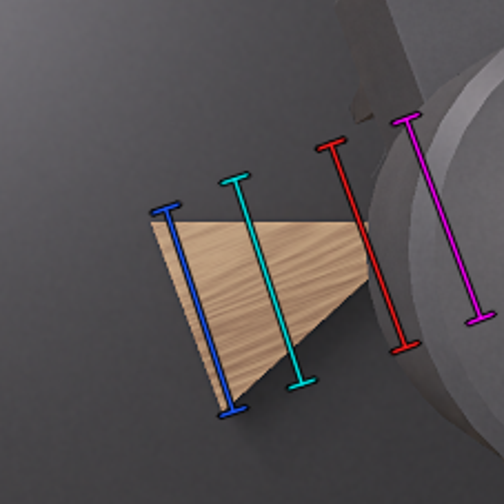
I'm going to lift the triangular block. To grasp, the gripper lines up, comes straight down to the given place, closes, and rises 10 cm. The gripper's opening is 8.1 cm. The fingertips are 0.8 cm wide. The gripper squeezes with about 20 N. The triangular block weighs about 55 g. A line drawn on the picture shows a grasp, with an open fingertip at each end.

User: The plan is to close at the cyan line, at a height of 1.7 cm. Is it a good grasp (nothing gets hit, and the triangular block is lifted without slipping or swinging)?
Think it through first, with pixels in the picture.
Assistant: Open fingertips: [234, 179] and [302, 383]
Way in: clear.
The fingers overlap it by 0.8 cm from their tips.
Width at the pads: 5.1 cm
Once gripped, the pads press on it about 20° from head-on.
Weight: about 55 g
Center of mass: [265, 283], 0.1 cm horizontally from the middle of where it's gripped
The pads can hold that.
Answer: Yes
